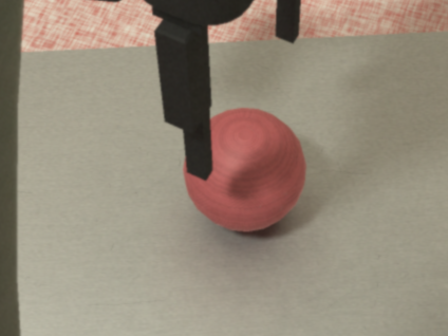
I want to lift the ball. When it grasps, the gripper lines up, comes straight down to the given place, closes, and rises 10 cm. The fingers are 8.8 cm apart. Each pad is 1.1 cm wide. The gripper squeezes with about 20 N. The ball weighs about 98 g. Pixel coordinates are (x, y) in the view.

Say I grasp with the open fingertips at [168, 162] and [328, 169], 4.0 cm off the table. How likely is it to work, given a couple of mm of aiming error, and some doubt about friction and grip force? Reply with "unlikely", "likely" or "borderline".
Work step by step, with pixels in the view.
Way in: clear.
The fingers overlap it by 2.8 cm from their tips.
Width at the pads: 6.5 cm
Once gripped, the pads press on it about 10° from head-on.
Weight: about 98 g
Center of mass: [244, 169], 0.2 cm horizontally from the middle of where it's gripped
The pads can hold that.
Answer: likely
